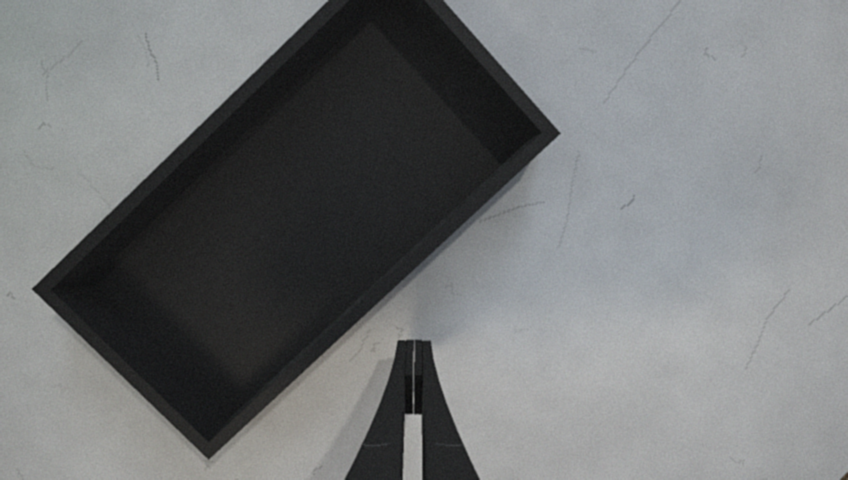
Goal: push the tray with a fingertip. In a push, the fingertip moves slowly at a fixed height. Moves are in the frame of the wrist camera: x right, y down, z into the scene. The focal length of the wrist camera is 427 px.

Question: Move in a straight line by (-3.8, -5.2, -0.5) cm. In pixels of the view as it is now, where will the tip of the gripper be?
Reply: (292, 194)

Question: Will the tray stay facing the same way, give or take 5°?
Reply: Yes.

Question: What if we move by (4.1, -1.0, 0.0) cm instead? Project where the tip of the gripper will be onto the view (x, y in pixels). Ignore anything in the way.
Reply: (543, 328)
